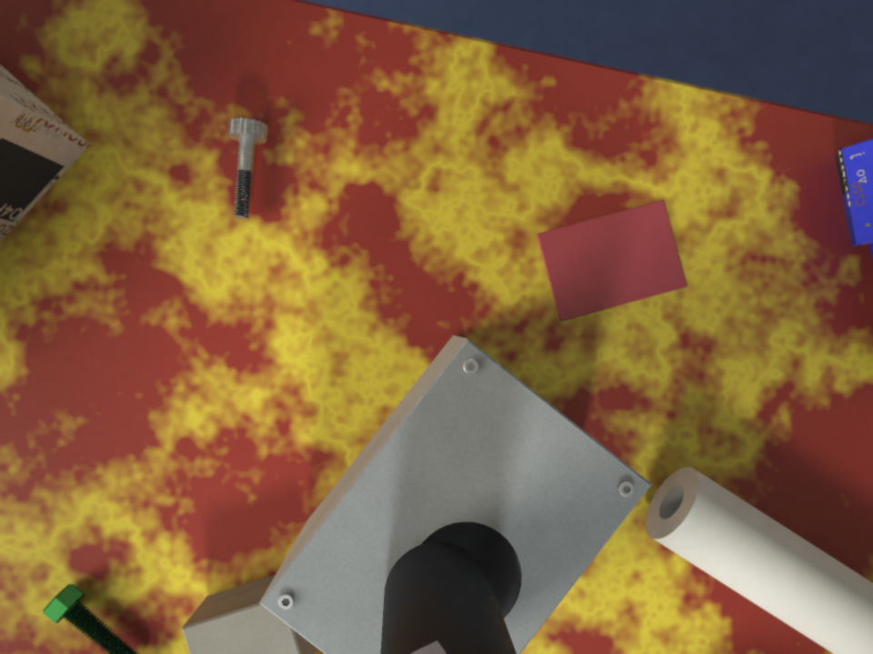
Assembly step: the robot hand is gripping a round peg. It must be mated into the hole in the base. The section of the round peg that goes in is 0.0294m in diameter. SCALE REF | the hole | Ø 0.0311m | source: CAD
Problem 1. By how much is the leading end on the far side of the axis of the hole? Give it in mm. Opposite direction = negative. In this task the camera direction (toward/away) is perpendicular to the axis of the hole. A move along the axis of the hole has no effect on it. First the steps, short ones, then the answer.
Leading end at [437, 595], hole at [465, 577]
Gap along the axis ≈ 2.7 mm
Pushed straight in, it lands at [437, 591]
Its miss has a component of 10.0 px away from the camera
Scale that way ≈ 3.62 px/mm
Offset = 10.0 / 3.62 = 2.8 mm
So: 2.8
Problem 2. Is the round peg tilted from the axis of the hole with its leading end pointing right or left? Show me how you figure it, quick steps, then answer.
Leading end at [437, 595]
20 mm back along its center line: [442, 629]
If it were straight, that would be at [440, 630]
The difference has a component of 2.6 px right
At about 4.15 px/mm, that's 2.6 / 4.15 = 0.6 mm
Its rear end leans asin(0.6 / 20) = 2° that way, so its leading end points left
So: left
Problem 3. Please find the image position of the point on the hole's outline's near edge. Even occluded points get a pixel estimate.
[458, 522]
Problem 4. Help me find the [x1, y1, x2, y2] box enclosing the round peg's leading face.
[383, 541, 491, 649]
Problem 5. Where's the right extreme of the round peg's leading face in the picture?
[490, 587]
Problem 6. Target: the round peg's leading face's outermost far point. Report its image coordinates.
[444, 649]
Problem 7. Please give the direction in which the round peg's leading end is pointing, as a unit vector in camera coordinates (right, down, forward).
[-0.05, 0.02, 1.00]
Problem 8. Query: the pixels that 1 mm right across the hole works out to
3.6
